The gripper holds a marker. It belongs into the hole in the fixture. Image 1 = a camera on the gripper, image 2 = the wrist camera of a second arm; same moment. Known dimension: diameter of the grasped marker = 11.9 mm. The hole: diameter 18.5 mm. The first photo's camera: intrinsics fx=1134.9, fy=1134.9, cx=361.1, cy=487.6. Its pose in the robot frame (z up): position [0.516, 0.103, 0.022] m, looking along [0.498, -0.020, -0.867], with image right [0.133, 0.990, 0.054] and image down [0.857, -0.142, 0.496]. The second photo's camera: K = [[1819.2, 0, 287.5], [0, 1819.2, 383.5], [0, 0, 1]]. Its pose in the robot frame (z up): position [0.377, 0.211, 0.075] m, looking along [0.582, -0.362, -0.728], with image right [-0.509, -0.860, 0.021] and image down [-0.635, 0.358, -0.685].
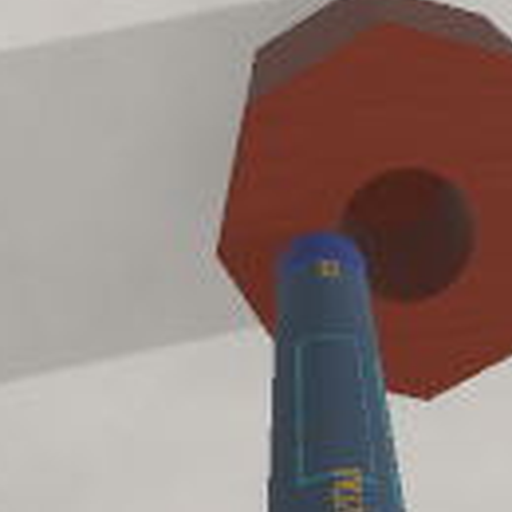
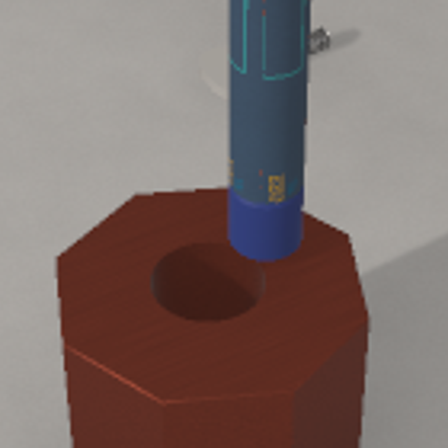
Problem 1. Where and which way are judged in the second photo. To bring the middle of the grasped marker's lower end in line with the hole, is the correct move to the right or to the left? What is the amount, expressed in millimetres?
Left, 9 mm
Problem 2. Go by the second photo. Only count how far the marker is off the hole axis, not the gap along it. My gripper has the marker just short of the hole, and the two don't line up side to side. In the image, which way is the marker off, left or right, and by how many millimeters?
Right, 9 mm
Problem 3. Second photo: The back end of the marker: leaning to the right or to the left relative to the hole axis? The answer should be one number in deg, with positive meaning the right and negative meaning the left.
0.1
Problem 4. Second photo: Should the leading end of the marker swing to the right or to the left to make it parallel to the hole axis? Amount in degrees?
Right, 0.1°
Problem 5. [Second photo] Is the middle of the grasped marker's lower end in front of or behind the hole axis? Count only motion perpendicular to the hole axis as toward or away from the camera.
Behind
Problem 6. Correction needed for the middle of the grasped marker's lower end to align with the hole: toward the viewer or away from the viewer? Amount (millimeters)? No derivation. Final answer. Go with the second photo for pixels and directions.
Toward, 8 mm
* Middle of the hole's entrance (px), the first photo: [406, 237]
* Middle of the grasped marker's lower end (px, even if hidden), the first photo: [321, 271]
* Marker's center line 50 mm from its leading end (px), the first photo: [331, 442]
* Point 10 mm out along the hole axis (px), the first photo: [413, 261]
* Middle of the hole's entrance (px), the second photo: [208, 281]
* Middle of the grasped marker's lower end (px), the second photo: [265, 240]
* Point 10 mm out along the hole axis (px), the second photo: [207, 234]
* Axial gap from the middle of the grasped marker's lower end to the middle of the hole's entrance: 1 mm
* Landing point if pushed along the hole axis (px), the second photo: [265, 247]
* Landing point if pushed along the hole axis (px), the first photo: [320, 267]
